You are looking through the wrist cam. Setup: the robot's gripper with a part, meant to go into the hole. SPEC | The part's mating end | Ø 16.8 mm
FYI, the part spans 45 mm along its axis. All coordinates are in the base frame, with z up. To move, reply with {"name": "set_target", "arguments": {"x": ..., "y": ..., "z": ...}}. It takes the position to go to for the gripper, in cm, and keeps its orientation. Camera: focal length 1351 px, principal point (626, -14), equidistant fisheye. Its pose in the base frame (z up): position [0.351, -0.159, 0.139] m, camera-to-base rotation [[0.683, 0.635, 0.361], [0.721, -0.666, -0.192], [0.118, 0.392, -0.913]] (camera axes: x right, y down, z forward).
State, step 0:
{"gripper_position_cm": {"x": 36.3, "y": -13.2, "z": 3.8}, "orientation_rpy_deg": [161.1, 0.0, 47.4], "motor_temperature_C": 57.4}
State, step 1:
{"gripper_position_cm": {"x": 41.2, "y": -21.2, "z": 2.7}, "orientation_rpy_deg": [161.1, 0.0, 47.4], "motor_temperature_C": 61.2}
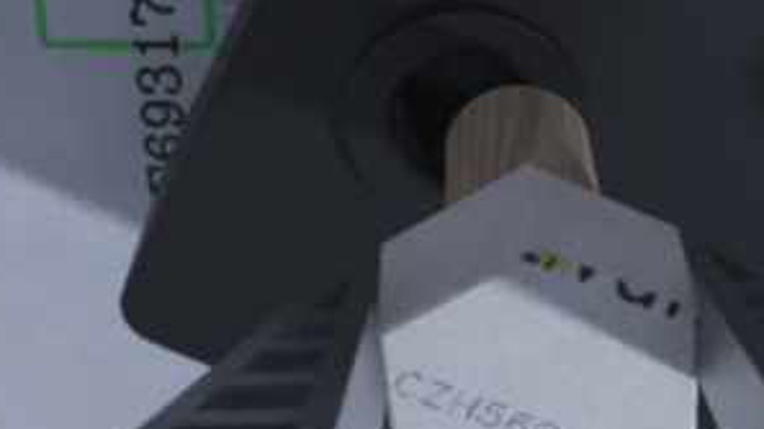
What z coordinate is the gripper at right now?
2.7

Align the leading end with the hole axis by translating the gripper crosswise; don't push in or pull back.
{"name": "set_target", "arguments": {"x": 40.8, "y": -21.7, "z": 2.7}}

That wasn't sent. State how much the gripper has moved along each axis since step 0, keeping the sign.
{"x": 4.9, "y": -8.0, "z": -1.1}
